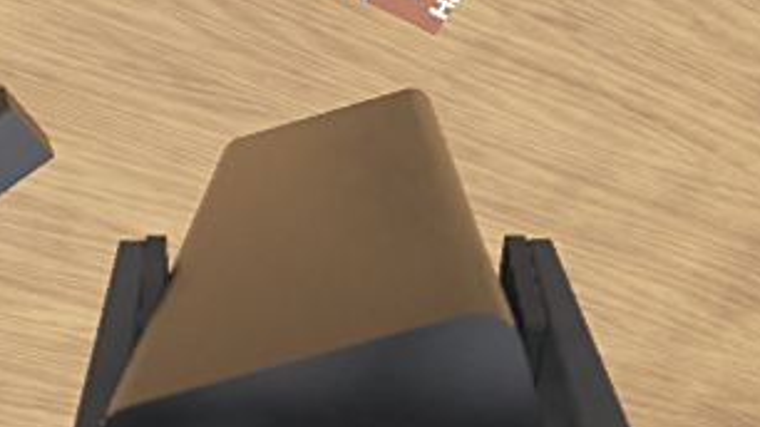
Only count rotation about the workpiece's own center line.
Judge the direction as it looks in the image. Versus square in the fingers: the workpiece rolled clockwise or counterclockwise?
counterclockwise
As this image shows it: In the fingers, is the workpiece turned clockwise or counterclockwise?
counterclockwise
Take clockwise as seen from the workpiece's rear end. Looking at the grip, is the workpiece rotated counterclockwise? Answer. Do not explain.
yes
